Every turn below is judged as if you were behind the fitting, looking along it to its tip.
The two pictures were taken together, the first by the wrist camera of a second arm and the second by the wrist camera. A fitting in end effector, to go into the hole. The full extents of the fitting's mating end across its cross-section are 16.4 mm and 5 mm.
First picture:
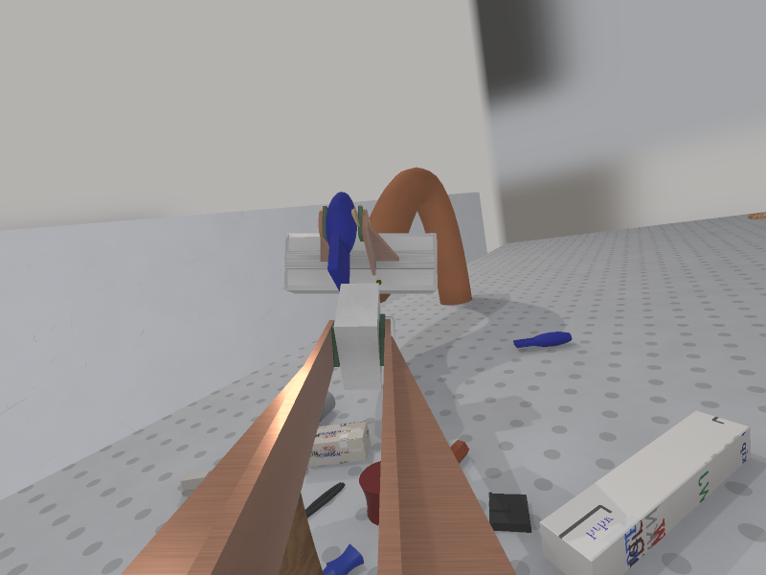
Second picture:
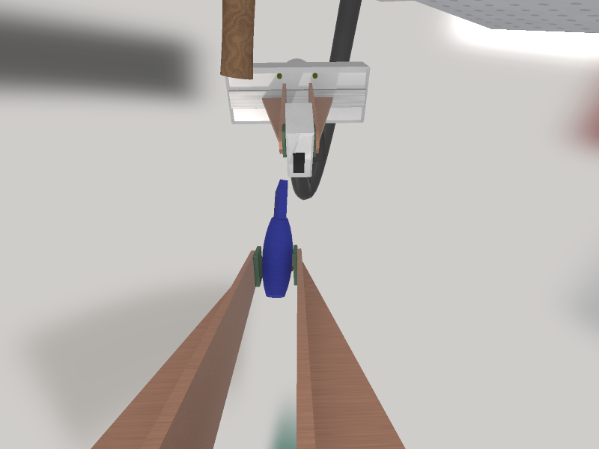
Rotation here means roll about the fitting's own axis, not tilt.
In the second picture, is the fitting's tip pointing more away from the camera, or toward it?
Away
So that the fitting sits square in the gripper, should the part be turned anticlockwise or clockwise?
Anticlockwise
